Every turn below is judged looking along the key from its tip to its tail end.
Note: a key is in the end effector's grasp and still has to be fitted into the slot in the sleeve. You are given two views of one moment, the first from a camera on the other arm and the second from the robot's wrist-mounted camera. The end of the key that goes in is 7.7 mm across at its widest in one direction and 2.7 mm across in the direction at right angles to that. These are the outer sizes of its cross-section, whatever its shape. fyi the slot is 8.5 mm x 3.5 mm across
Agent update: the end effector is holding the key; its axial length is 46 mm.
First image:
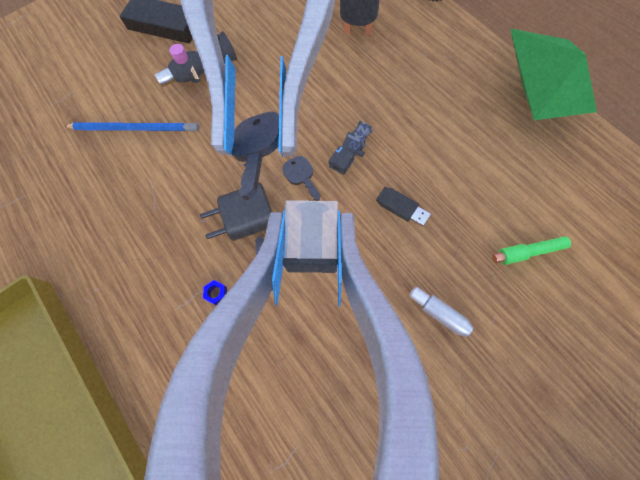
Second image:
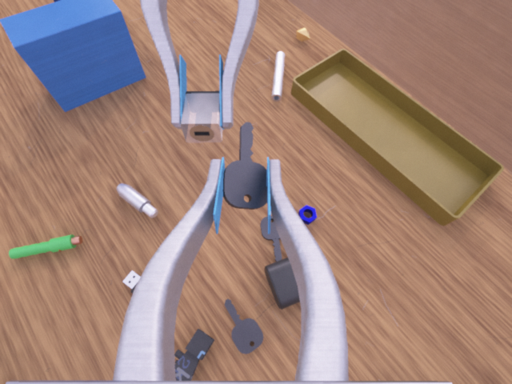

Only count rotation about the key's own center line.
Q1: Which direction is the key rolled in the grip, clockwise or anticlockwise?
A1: Anticlockwise
